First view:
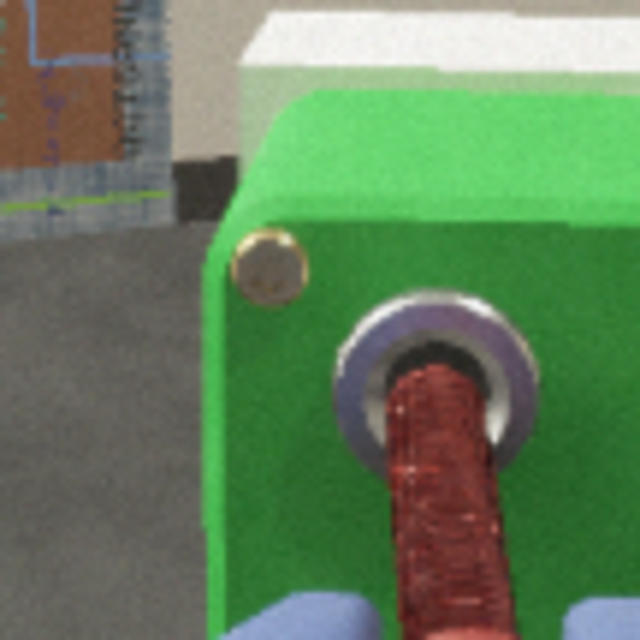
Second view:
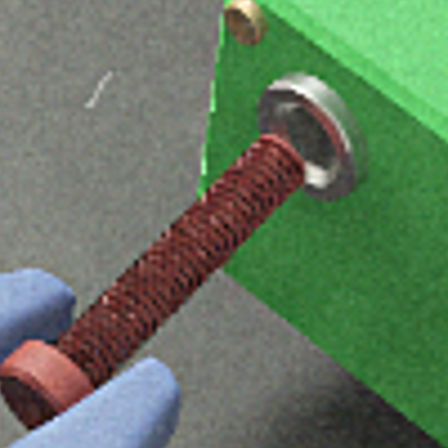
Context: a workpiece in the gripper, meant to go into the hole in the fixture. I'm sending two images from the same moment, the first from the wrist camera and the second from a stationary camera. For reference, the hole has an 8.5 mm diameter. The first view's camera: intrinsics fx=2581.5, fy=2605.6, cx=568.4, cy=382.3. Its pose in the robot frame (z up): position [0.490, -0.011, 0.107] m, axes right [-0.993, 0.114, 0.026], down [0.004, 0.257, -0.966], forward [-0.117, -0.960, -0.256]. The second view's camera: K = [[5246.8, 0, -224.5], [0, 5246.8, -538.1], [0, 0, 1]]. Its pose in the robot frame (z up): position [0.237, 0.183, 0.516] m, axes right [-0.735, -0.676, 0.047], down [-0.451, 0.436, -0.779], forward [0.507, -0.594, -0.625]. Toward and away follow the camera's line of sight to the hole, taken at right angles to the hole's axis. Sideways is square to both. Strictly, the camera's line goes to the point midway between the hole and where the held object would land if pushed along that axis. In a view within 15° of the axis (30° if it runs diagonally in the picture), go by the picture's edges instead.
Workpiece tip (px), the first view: (435, 412)
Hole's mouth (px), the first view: (436, 398)
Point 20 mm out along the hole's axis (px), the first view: (431, 473)
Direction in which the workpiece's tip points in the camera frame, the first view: [-0.10, -0.45, 0.89]
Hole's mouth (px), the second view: (303, 144)
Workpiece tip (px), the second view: (283, 158)
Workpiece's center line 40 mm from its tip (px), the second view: (68, 373)
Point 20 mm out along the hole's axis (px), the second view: (190, 221)
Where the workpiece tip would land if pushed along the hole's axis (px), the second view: (303, 144)
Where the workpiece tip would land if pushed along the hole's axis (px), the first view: (436, 399)

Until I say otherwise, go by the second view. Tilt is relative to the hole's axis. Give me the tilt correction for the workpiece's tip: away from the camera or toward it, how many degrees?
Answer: Away from the camera, 8°

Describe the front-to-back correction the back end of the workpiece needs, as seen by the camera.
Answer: Leaning toward the camera

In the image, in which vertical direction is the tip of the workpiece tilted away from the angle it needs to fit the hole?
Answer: Up

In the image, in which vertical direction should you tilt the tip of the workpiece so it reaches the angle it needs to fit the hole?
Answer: Down
